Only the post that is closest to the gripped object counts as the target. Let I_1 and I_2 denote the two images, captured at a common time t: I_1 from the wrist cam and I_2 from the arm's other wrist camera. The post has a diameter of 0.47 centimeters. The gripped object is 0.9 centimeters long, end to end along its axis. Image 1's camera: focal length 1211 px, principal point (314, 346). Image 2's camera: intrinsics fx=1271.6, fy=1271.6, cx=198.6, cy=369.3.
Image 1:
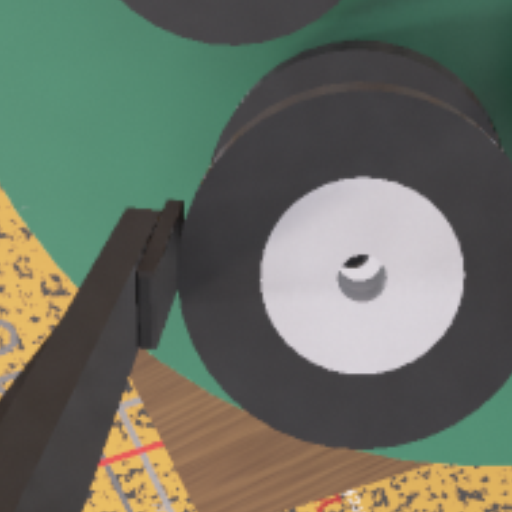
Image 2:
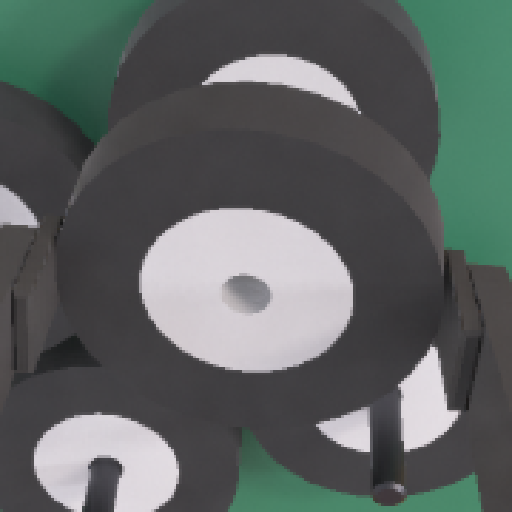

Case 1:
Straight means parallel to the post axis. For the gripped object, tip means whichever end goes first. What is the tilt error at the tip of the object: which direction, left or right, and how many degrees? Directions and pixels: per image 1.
Left, 3°
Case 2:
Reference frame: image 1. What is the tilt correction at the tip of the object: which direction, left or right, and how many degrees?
Right, 3°
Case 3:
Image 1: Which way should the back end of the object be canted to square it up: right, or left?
It should be canted left.
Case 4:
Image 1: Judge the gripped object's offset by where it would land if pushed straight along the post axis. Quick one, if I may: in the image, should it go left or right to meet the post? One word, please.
left
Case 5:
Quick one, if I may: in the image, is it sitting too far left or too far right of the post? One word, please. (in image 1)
right
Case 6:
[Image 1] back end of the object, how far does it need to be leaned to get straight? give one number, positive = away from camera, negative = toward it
+5°
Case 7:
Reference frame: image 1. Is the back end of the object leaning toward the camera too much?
Yes
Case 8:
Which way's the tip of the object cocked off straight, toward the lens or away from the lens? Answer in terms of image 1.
Away
